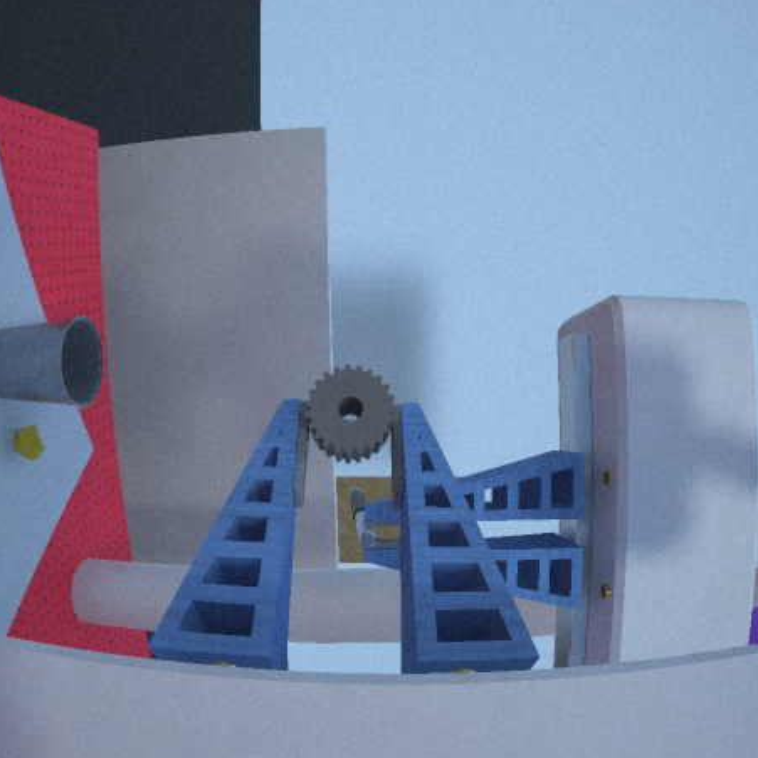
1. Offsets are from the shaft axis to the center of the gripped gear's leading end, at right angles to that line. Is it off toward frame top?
Yes

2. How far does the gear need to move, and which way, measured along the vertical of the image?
33.5 mm toward the bottom

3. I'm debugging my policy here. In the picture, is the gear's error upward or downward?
Upward

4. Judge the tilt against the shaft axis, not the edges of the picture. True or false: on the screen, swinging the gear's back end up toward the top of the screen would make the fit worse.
True

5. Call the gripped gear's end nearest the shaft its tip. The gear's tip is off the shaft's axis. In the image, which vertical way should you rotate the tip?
Up

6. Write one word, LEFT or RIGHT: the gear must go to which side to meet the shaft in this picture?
RIGHT

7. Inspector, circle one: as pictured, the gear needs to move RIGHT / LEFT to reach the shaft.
Right
